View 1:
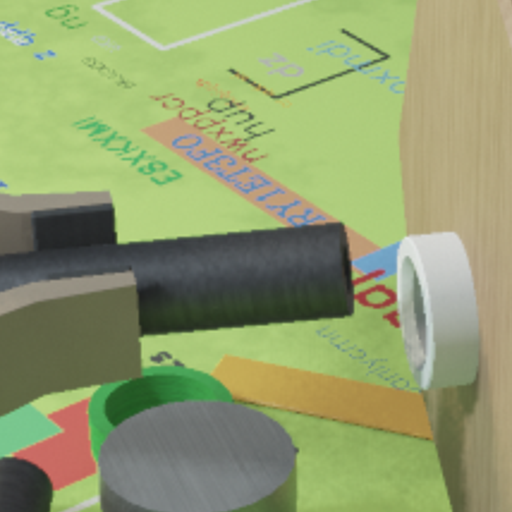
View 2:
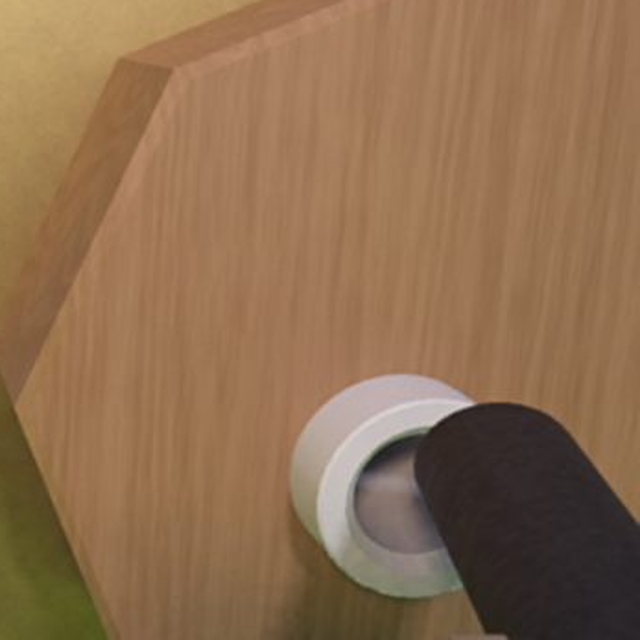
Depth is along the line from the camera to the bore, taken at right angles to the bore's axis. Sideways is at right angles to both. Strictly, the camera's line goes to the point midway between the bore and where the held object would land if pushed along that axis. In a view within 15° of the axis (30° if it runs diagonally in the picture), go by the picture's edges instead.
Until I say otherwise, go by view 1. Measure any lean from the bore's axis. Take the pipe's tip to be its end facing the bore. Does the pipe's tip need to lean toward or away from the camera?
It needs to lean away from the camera.
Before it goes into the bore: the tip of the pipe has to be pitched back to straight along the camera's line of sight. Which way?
Away from the lens
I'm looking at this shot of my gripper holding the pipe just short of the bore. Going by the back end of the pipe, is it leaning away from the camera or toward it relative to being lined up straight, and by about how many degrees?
Away from the camera, 16°
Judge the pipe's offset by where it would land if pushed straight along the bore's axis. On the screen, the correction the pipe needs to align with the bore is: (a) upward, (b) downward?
(b) downward
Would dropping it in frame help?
Yes
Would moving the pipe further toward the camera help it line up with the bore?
No
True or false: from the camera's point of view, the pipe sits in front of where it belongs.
True
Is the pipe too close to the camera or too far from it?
Too close
